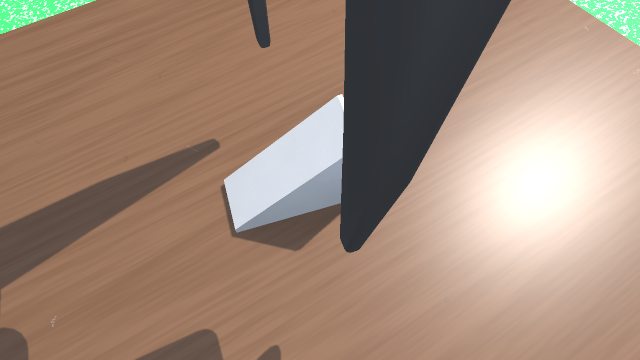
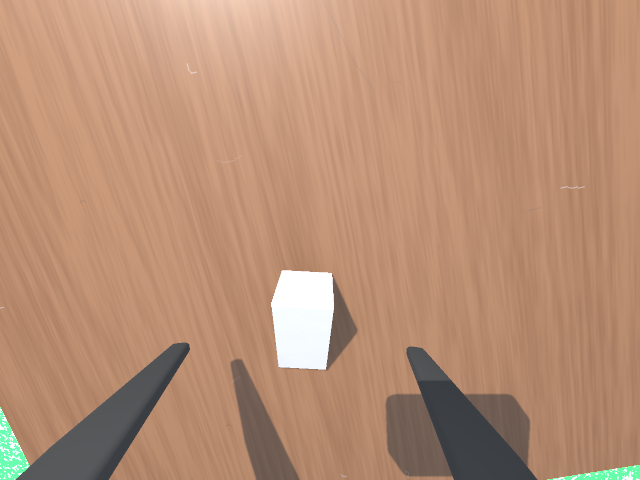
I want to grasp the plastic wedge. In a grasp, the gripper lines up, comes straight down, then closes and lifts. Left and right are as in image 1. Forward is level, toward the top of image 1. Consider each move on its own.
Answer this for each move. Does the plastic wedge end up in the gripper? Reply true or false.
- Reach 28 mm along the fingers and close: true
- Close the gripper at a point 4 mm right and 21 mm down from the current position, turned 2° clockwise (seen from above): true
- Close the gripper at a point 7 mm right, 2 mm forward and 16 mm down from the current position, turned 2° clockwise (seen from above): true
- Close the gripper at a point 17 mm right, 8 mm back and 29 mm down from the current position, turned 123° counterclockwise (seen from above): false
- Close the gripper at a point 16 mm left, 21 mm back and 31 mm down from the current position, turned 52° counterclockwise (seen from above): false
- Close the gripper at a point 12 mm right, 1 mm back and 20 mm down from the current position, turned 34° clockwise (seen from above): true
